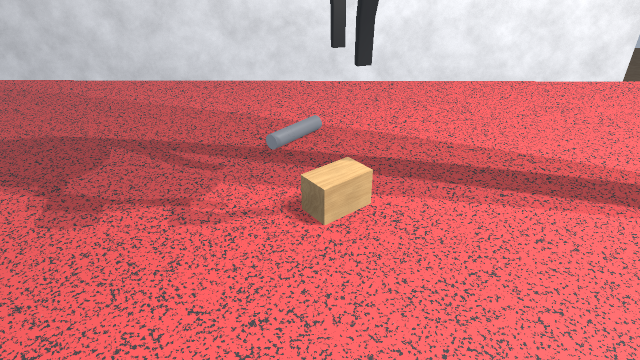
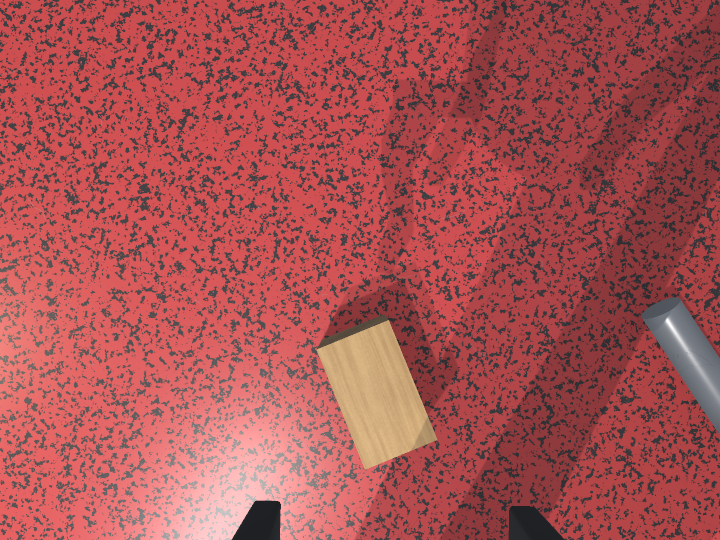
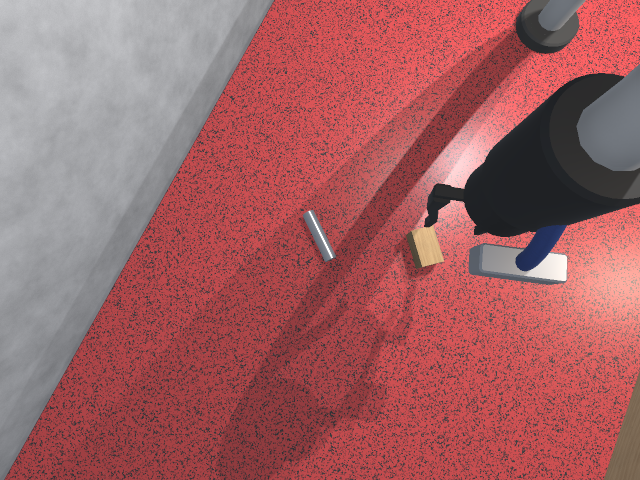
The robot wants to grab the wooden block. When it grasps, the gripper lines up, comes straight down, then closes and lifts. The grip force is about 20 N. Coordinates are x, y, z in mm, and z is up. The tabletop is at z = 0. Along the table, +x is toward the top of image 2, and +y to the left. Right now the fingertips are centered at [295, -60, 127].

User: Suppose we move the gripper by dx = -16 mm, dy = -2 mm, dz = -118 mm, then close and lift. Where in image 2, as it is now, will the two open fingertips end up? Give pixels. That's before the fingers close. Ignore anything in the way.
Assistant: [322, 434] and [434, 436]

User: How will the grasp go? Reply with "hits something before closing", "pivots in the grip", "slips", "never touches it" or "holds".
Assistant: slips

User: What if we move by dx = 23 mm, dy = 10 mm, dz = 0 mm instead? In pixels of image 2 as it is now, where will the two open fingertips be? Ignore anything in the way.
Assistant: [233, 418] and [461, 423]

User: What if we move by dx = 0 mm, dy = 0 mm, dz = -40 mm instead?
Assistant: [299, 460] and [469, 464]

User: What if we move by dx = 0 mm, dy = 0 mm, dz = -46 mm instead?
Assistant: [301, 454] and [465, 458]

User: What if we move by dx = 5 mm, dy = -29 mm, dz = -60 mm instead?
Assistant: [391, 422] and [541, 426]

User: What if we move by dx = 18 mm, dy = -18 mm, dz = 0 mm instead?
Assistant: [363, 441] and [591, 446]

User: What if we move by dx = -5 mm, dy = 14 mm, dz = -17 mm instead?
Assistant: [235, 514] and [435, 518]

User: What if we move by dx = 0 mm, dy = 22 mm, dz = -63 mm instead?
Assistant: [241, 436] and [388, 440]
